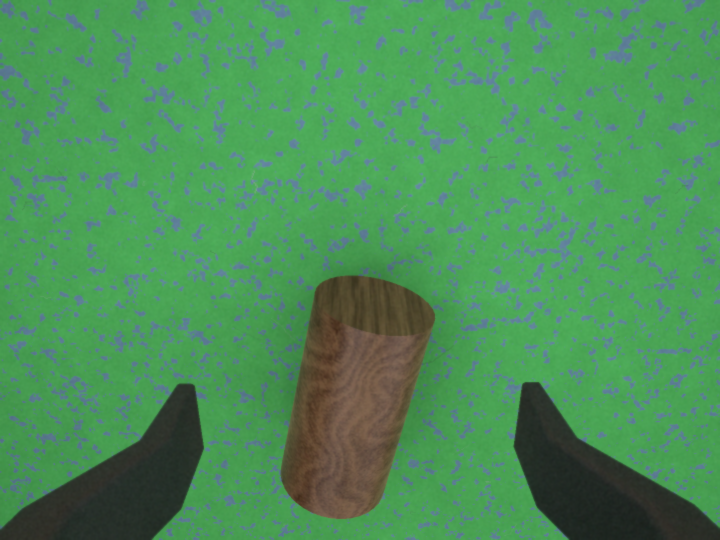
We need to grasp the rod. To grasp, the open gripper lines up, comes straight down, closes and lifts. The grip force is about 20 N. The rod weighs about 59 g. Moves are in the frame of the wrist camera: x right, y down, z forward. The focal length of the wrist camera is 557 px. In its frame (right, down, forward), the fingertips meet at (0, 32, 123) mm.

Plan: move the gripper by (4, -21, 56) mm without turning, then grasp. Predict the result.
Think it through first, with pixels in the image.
Open fingertips: (262, 306) and (480, 305)
Their height above the table: 25 mm
Way in: clear.
The fingers overlap it by 15 mm from their tips.
Width at the pads: 40 mm
Once gripped, the pads press on it about 15° from head-on.
Weight: about 59 g
Center of mass: (352, 395), 36 mm horizontally from the middle of where it's gripped
The pads can hold that.
Answer: It's held firmly, and lifts cleanly.
